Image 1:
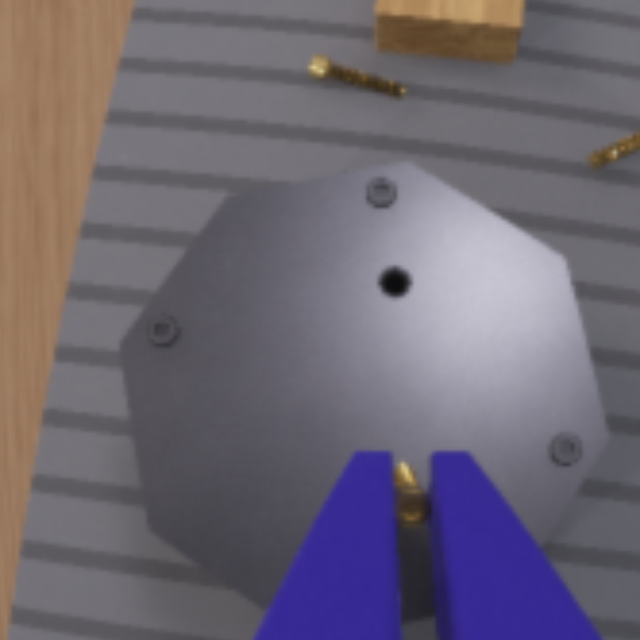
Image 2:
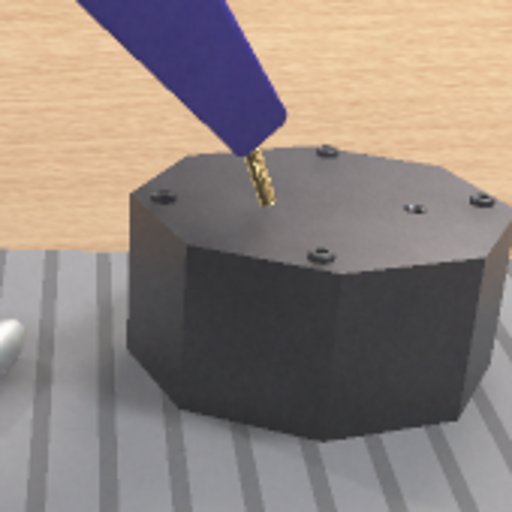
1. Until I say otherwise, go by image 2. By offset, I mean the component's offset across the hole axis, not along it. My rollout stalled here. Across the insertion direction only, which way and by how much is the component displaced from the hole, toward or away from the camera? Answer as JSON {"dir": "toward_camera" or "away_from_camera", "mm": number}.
{"dir": "toward_camera", "mm": 12.6}

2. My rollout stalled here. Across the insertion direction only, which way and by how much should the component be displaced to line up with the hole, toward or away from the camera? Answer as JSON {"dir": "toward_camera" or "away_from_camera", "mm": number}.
{"dir": "away_from_camera", "mm": 12.6}

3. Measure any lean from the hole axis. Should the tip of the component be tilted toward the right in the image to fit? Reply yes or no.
no

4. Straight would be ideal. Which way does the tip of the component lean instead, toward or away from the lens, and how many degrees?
Away from the lens, 8°

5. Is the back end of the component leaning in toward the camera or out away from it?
toward

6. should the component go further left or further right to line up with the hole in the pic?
further right

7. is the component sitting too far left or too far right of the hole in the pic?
too far left
